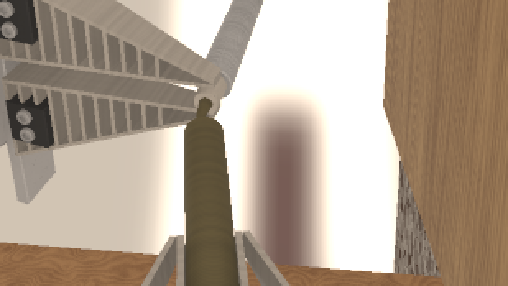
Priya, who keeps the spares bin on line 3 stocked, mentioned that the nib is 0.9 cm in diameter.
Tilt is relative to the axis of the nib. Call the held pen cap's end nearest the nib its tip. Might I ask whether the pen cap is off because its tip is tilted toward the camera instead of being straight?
No

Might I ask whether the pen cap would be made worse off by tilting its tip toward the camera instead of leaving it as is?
No

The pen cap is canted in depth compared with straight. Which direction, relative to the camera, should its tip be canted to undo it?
Toward the camera

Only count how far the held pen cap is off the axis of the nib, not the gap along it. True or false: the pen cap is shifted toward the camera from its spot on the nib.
True

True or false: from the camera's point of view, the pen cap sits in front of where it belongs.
True

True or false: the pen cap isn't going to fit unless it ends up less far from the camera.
False

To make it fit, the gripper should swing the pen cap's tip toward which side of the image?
Right

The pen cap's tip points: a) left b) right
a

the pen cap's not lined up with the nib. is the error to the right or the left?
to the right
